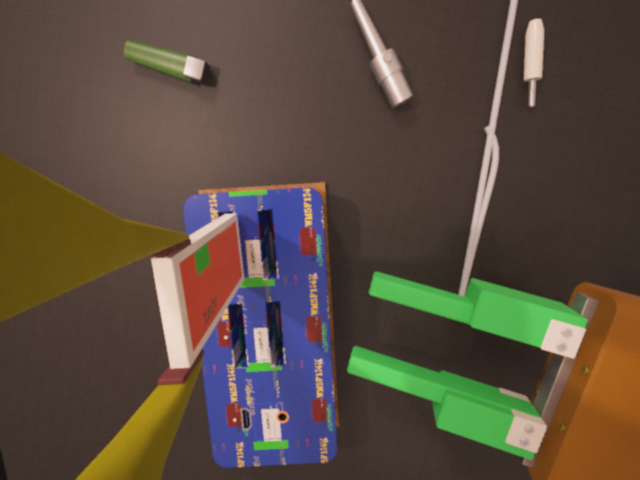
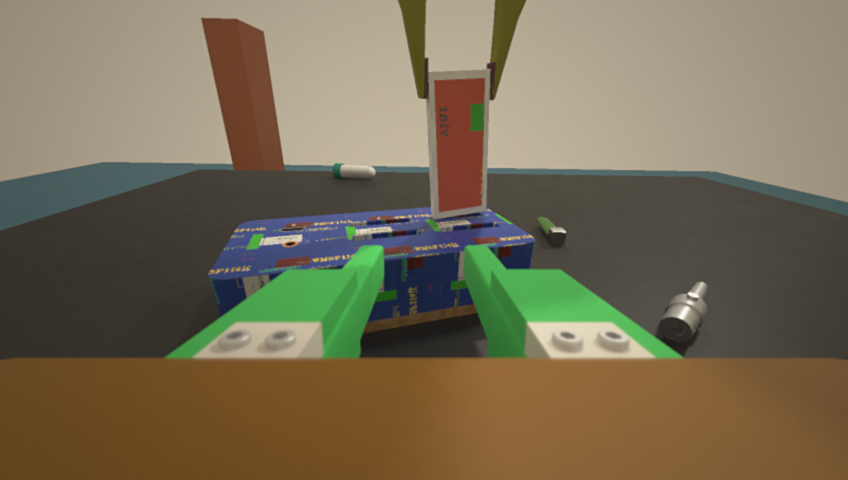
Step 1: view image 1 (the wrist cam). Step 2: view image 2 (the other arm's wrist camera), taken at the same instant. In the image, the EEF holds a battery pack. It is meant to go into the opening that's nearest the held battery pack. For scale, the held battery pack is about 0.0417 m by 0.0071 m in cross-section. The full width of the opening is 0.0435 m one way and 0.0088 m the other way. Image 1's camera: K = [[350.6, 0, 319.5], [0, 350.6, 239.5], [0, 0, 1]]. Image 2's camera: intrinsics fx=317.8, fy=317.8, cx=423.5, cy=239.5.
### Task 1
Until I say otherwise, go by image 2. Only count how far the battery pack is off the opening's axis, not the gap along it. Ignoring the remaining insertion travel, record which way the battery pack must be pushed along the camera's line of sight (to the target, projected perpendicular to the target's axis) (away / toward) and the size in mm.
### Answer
Away, 4 mm
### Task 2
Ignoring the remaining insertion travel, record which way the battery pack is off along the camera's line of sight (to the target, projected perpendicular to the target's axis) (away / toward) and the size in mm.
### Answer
Toward, 4 mm
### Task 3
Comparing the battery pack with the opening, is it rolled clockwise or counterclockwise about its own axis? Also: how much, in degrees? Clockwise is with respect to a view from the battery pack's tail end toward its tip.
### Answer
0.0°
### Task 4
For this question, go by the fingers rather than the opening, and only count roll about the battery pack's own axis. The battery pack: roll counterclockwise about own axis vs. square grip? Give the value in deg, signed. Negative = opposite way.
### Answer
0.0
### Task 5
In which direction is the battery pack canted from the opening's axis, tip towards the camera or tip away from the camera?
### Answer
Away
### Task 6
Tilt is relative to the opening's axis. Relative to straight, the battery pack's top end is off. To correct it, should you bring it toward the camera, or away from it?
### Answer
away
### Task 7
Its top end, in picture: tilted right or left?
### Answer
left
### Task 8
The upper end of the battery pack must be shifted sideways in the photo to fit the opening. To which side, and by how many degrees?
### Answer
Right, 4.0°
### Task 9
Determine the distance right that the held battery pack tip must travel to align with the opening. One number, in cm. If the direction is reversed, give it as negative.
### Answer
-0.2
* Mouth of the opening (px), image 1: (228, 247)
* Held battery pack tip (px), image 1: (235, 247)
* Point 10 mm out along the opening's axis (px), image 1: (224, 250)
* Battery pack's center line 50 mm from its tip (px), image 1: (210, 273)
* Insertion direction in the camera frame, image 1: [0.00, -0.15, 0.99]
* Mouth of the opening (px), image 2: (456, 215)
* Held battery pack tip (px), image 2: (459, 213)
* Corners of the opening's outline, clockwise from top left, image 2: (427, 216), (479, 211), (484, 215), (431, 219)
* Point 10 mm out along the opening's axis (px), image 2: (456, 203)
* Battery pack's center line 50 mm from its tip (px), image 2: (458, 145)
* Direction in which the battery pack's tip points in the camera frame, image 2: [0.05, 0.91, 0.42]
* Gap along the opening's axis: 0.3 cm
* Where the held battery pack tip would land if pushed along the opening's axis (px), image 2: (458, 217)
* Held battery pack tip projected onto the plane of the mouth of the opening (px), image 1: (236, 246)
